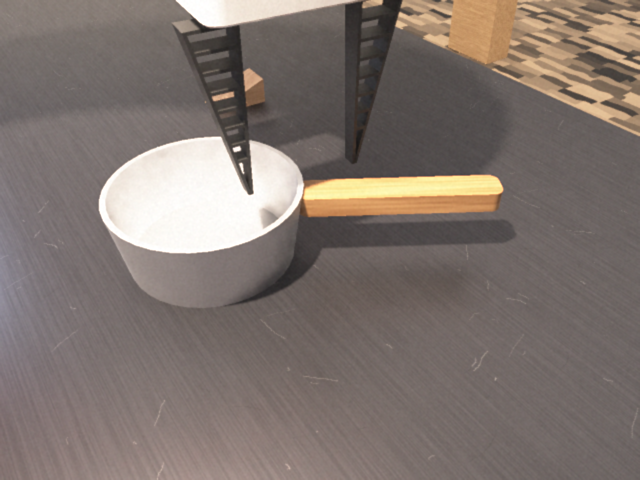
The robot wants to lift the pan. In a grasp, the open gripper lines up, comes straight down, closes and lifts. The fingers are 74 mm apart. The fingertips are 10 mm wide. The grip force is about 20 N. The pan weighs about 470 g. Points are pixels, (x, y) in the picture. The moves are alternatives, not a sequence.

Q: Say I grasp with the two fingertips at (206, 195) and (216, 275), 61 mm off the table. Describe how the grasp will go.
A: The fingers miss it, and close on air.

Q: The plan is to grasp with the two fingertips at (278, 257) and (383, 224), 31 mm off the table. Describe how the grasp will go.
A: A finger hits the pan on the way in.
